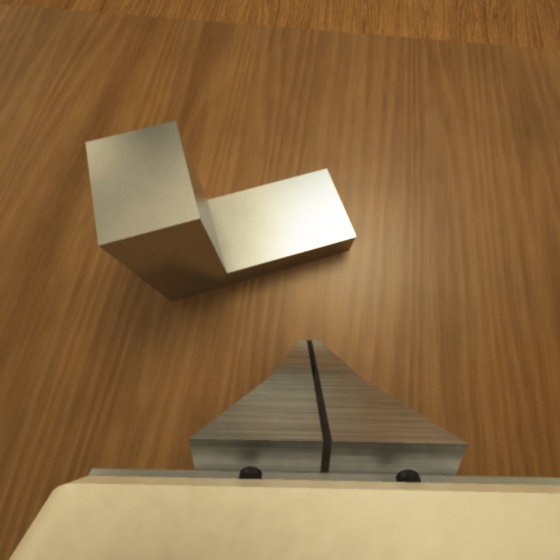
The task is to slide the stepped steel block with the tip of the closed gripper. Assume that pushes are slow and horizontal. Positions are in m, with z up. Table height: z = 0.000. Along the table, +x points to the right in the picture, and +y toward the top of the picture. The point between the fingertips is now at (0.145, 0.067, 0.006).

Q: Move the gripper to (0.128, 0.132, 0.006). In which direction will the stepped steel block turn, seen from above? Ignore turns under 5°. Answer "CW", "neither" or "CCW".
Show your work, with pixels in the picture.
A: The push goes from (308, 344) to (269, 206).
In the picture, it goes mostly up.
The center of mass is at (213, 226). Projected to the push's height, it's at (221, 243).
The push's line passes right of the center of mass.
Pushing up, right of the center of mass, turns it counterclockwise.
Answer: CCW
